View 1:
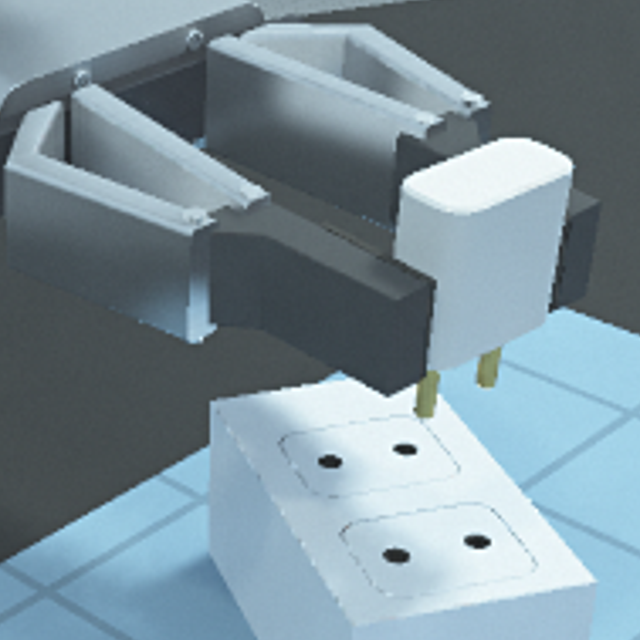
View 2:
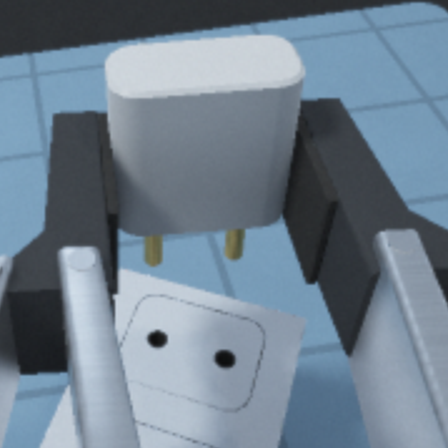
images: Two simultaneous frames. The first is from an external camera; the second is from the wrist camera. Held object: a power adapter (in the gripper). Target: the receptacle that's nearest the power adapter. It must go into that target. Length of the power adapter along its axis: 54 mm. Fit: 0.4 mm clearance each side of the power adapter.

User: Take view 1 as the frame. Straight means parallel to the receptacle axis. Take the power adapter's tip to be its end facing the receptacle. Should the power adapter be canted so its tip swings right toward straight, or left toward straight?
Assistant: Right

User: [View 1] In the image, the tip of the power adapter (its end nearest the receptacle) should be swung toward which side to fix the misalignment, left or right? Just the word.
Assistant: right

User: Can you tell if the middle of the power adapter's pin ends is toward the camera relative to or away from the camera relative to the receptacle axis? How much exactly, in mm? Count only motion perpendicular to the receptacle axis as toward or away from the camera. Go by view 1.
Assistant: 0 mm

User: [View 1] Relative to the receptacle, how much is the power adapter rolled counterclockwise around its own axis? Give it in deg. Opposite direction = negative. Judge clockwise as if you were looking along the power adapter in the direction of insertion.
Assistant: 24

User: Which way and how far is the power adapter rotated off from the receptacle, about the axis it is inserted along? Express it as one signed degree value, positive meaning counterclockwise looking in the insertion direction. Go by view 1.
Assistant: +24°

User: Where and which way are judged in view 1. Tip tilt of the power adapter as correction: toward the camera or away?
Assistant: As correction, the tip should be tilted 2° toward the camera.

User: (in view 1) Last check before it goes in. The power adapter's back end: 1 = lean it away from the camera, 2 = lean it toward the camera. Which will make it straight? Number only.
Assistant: 1
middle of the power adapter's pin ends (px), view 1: [455, 399]
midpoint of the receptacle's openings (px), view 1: [437, 548]
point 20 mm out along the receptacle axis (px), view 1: [443, 472]
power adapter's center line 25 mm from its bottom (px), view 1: [470, 297]
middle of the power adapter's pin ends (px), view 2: [193, 258]
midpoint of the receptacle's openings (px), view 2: [190, 348]
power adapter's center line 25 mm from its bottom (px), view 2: [197, 177]
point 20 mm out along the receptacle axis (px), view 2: [194, 305]
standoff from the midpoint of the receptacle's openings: 38 mm
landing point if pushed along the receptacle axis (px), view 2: [186, 347]
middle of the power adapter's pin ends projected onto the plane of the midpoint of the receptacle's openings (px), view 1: [442, 548]
